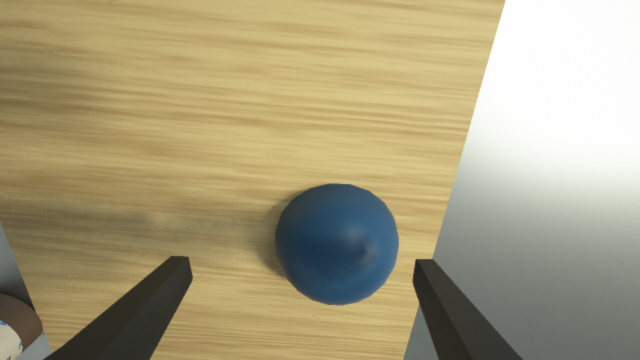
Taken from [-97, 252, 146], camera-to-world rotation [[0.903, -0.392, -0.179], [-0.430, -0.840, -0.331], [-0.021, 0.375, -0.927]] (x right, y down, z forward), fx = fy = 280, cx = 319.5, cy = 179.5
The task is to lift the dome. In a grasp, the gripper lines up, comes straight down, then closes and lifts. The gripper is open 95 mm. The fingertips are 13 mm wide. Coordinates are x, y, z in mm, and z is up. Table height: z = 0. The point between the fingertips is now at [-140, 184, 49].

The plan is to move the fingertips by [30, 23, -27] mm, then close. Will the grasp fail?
Yes

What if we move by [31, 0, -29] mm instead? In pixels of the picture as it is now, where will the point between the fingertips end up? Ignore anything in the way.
[361, 209]

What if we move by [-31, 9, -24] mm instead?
[243, 244]

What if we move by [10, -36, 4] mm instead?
[357, 325]

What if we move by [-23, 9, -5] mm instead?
[247, 263]
